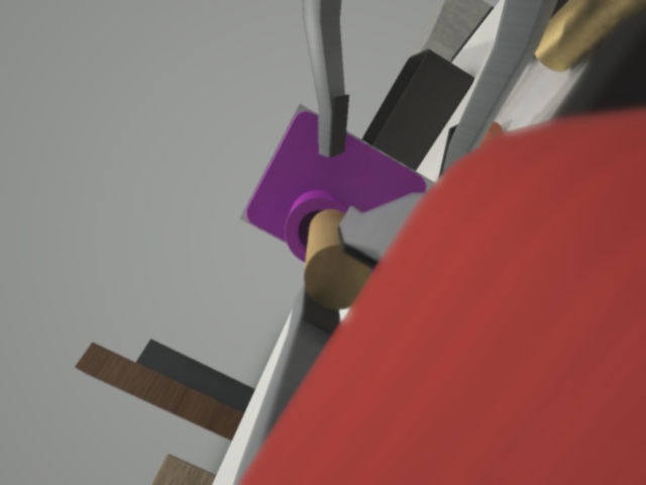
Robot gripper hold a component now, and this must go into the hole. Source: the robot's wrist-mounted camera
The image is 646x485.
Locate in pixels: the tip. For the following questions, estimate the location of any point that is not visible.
x=331, y=230
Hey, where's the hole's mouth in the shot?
x=319, y=232
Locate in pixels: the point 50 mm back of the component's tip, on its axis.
x=334, y=253
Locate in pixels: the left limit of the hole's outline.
x=298, y=232
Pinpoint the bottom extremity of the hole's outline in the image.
x=319, y=253
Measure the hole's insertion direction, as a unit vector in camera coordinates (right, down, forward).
[-0.03, -0.19, 0.98]
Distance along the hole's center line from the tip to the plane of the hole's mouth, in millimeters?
Unclear from nearly end-on: about 0 to 24 mm. A look from the side would settle it.
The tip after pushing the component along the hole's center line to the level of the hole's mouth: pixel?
x=329, y=226
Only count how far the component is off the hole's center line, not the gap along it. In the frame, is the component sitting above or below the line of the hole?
Above
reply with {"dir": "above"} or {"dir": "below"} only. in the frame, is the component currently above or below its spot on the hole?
{"dir": "above"}
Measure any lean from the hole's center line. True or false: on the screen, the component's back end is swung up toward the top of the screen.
False
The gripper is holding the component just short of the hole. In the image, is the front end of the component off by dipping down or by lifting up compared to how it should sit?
up
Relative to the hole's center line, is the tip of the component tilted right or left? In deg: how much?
right, 1 degree
